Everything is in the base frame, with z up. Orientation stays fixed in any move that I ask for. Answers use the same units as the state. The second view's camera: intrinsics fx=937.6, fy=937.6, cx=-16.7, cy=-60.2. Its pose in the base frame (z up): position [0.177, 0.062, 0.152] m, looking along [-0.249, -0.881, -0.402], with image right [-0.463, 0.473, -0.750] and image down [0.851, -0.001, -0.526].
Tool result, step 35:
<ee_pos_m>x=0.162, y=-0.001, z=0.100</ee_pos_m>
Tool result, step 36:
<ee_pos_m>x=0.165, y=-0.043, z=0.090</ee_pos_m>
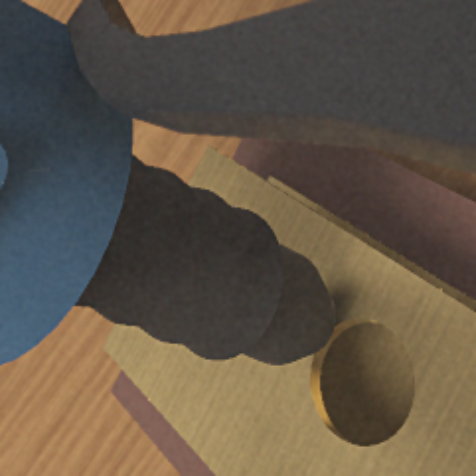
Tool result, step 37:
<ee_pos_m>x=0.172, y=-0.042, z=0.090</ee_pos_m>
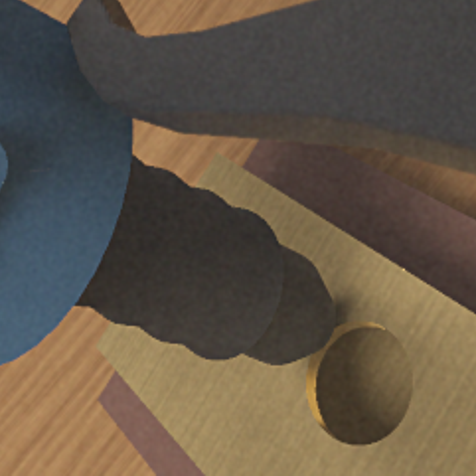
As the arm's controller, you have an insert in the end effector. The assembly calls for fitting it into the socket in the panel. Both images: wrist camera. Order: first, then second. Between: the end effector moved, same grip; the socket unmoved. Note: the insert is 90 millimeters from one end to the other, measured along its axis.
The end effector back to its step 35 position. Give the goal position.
x=0.162, y=-0.001, z=0.100
